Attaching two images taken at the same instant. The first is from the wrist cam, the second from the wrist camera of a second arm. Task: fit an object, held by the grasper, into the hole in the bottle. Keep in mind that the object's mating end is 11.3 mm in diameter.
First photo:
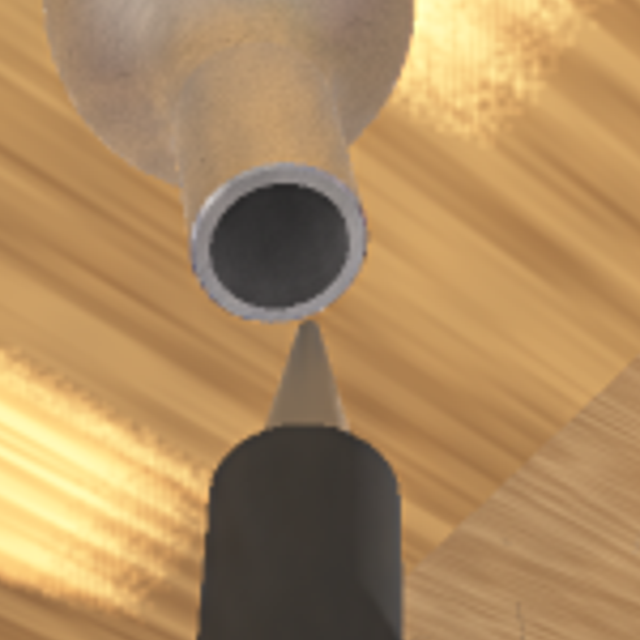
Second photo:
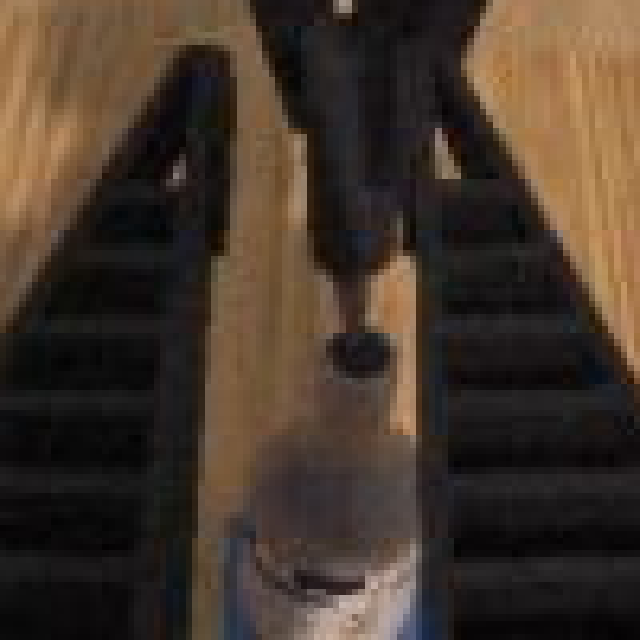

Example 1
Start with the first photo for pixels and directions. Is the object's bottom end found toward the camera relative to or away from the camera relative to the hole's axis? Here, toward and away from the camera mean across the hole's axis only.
away

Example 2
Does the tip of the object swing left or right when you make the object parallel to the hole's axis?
left

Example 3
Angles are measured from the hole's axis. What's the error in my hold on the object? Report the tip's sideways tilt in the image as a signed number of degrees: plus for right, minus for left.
8°
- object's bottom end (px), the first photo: (309, 329)
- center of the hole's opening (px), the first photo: (279, 247)
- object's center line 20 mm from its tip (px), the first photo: (305, 455)
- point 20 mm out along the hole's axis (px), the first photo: (302, 360)
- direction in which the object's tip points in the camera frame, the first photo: [0.05, -0.75, 0.66]
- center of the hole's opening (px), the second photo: (359, 354)
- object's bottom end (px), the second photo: (354, 341)
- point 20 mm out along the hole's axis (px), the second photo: (367, 295)
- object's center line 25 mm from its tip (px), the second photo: (352, 255)
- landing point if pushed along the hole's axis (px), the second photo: (350, 367)
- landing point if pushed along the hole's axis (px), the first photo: (298, 280)

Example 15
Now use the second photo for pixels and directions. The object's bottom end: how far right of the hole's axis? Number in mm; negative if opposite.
-1.5
